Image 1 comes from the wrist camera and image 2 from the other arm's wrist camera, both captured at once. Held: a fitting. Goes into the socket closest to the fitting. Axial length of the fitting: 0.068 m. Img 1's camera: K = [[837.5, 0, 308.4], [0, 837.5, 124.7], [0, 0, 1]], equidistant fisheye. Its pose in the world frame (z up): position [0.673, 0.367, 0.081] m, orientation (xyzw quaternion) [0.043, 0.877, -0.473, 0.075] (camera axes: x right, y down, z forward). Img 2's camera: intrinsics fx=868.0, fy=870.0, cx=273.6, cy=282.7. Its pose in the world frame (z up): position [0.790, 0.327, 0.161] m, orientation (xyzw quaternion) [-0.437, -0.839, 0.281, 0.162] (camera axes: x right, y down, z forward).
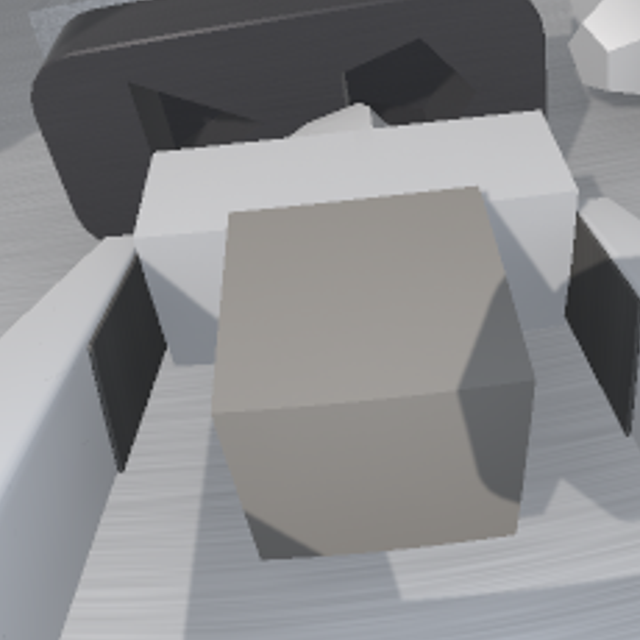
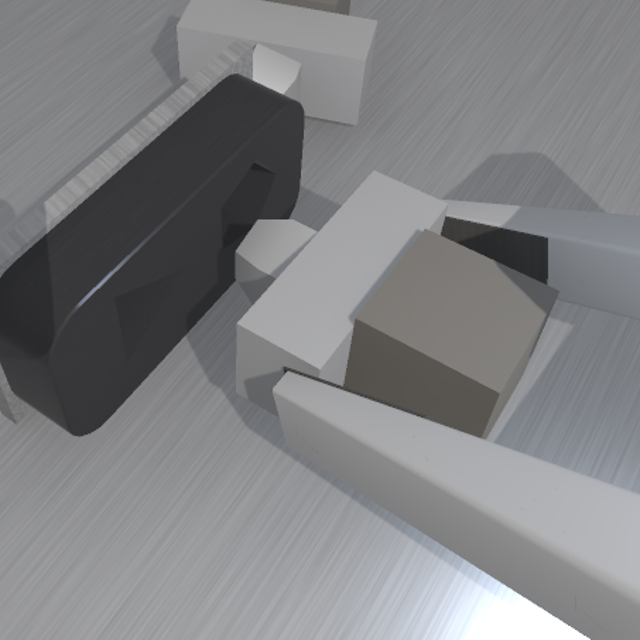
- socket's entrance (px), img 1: [405, 102]
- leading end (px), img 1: [348, 142]
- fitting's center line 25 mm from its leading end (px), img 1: [358, 236]
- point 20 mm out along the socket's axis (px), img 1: [417, 168]
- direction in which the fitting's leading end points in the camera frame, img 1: [-0.02, -0.53, 0.85]
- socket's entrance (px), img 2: [246, 203]
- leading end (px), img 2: [251, 248]
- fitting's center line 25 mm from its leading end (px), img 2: [340, 294]
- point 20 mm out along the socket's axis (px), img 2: [314, 239]
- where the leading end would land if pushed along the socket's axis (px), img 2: [221, 232]
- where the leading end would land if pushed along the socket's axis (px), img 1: [346, 114]
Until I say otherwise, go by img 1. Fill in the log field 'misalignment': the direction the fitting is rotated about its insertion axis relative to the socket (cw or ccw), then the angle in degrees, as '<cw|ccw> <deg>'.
cw 3.2
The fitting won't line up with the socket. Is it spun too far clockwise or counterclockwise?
It's spun 3.2° too far clockwise.
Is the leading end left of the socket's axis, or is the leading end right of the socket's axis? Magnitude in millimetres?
10.7 mm left
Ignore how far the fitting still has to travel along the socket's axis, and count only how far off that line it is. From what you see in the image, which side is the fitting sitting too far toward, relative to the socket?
The left
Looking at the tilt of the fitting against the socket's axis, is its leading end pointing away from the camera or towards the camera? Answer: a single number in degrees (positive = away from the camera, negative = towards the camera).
1.2
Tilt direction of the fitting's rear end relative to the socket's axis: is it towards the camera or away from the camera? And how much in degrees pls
1.2° towards
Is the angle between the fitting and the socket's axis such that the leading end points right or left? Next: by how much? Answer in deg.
1.0° left
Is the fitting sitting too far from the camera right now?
Yes
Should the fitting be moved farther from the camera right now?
No
